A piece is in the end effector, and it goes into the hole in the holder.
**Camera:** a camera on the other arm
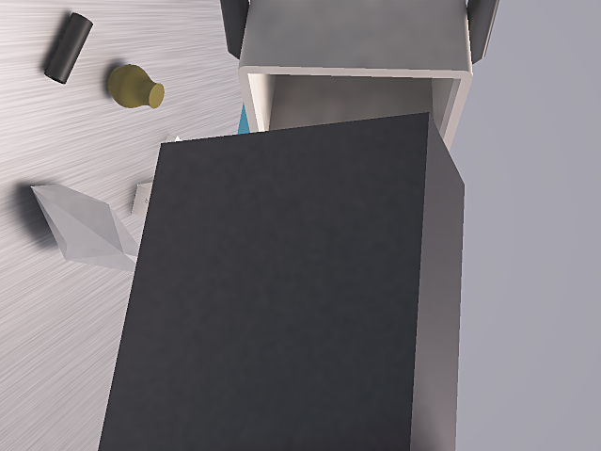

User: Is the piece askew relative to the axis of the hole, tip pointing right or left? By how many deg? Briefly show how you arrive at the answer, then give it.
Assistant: Tip at (314, 164)
30 mm back along its center line: (287, 389)
If it were straight, that would be at (296, 385)
The difference has a component of 10.8 px left
At about 8.49 px/mm, that's 10.8 / 8.49 = 1.3 mm
Its rear end leans asin(1.3 / 30) = 2° that way, so its tip points right
So: Right, 2°
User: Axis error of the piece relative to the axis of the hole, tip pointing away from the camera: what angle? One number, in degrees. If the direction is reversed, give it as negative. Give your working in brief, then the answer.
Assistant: If it were straight, the piece would be seen about 56° from end-on
It's seen about 67° from end-on
Its rear end leans 67 - 56 = 11° away from the camera, so its tip points toward the camera
So: -11
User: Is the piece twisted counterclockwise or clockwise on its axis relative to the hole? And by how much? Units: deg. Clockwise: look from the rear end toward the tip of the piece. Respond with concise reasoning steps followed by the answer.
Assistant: Across its tip, its midline runs from (206, 172) to (449, 153)
Matched to the hole, that would run from (185, 153) to (449, 175)
So it's rolled about 22° counterclockwise
So: Counterclockwise, 22°
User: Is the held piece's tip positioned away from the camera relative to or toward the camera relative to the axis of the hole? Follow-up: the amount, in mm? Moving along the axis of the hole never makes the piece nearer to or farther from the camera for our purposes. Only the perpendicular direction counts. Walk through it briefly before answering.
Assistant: Tip at (314, 164), hole at (350, 117)
Gap along the axis ≈ 29.2 mm
Pushed straight in, it lands at (326, 15)
Its miss has a component of 99.8 px toward the camera
Scale that way ≈ 3.92 px/mm
Offset = 99.8 / 3.92 = 25.5 mm
So: Toward, 25.5 mm
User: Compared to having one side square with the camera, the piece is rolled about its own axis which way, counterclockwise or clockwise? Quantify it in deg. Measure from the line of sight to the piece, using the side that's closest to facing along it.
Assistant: Counterclockwise, 27°
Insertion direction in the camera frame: [0.08, -0.88, 0.46]
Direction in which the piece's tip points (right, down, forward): [0.12, -0.95, 0.28]
